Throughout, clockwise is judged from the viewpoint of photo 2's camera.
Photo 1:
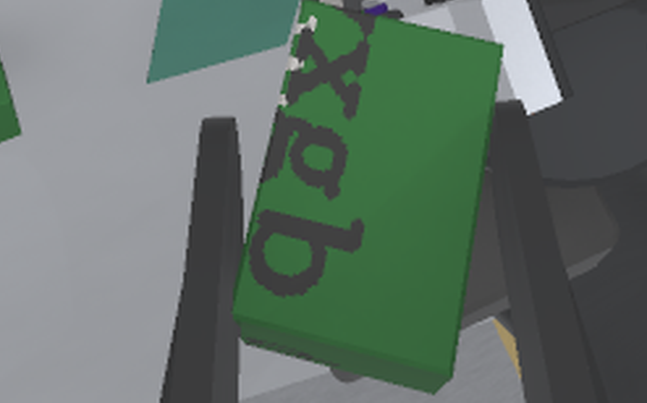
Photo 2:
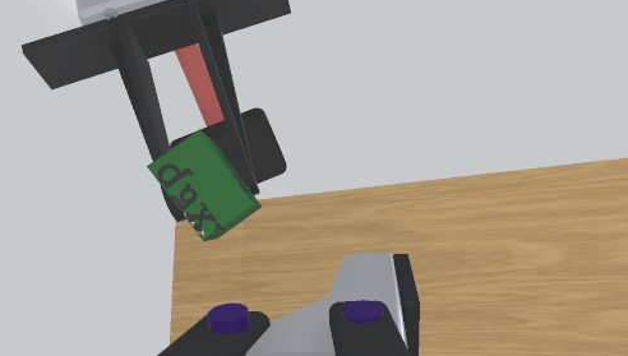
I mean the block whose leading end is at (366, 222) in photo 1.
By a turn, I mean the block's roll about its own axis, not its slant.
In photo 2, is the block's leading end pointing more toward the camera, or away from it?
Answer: Toward
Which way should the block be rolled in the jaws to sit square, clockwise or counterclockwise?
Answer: Clockwise
